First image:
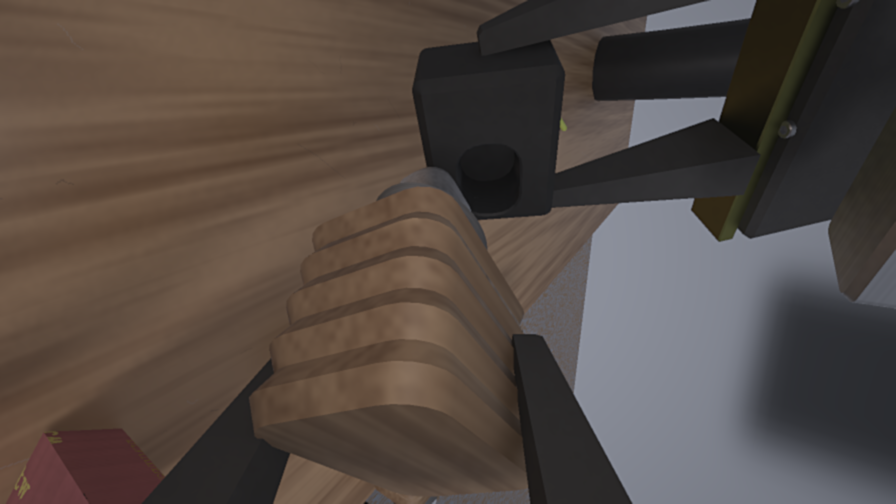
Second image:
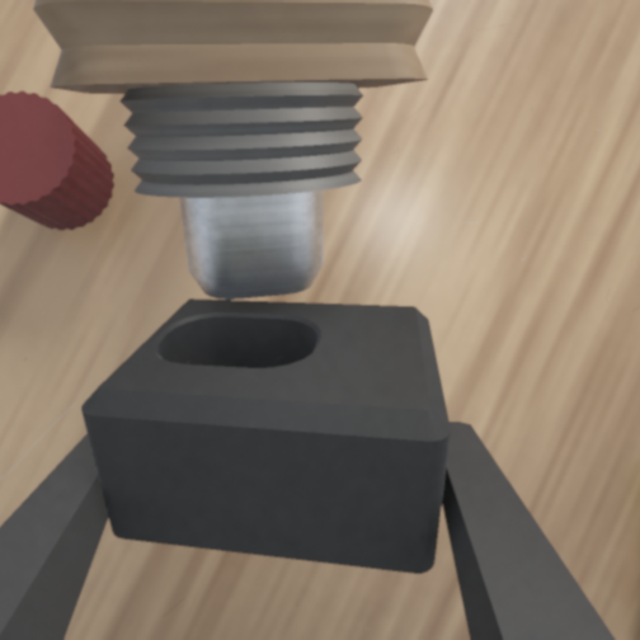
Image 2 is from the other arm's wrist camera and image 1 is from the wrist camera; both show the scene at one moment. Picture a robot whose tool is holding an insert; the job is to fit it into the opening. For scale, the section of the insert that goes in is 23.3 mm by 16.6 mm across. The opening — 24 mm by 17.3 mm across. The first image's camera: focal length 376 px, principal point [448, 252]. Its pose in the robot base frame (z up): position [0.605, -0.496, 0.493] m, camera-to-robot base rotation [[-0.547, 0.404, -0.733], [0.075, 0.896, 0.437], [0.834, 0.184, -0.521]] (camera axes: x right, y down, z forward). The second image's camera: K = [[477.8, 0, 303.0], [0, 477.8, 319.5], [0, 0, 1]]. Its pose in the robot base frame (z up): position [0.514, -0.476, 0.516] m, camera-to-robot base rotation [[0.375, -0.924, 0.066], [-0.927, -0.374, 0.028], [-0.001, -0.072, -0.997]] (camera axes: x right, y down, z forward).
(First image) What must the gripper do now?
Roll the insert 19.7° clockwise, as seen from its back end. Move the insert 15.2 mm to the right and 2.0 mm nearer to the camera. Then push it straight in.
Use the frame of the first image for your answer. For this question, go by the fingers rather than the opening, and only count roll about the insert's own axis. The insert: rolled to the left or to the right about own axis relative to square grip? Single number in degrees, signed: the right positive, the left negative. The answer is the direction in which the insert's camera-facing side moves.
-25.5
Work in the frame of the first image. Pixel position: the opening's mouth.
[489, 183]
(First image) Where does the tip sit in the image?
[435, 195]
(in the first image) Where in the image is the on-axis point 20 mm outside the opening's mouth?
[493, 232]
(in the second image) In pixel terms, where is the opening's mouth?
[238, 336]
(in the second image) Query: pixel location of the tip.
[258, 283]
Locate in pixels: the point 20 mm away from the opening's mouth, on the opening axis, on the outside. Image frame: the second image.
[226, 203]
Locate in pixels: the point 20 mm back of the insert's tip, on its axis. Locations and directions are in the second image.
[250, 166]
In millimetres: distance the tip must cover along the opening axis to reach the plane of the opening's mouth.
3.2 mm
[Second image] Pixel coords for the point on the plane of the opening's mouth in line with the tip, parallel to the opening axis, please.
[259, 300]
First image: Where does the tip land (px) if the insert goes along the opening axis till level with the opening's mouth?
[436, 188]
